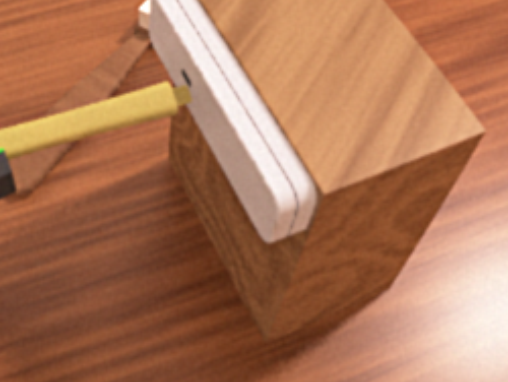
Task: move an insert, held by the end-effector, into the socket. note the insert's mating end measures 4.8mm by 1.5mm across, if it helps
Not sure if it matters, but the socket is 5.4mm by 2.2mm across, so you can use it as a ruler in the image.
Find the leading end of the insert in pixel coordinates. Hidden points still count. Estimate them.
(189, 93)
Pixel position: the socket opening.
(186, 78)
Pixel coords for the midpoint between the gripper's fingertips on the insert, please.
(0, 143)
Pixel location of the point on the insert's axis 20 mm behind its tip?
(113, 114)
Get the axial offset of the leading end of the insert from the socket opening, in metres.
0.002
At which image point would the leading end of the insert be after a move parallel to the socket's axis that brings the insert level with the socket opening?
(195, 91)
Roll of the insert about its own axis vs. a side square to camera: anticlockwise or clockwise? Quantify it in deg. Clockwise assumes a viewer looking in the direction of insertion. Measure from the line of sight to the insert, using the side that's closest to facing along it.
Hard to tell from this view: probably between 15.0° clockwise and 35.0° anticlockwise. A closer look or another angle would help.
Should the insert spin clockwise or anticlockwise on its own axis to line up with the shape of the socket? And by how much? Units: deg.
Unclear from this view: probably between 21.0° anticlockwise and 71.0° anticlockwise. I'd look again from closer, or from another side.
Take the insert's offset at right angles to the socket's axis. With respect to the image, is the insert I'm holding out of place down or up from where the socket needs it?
down
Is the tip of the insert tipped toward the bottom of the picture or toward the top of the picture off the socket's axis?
down
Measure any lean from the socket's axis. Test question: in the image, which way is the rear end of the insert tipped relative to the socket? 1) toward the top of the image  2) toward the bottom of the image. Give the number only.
1
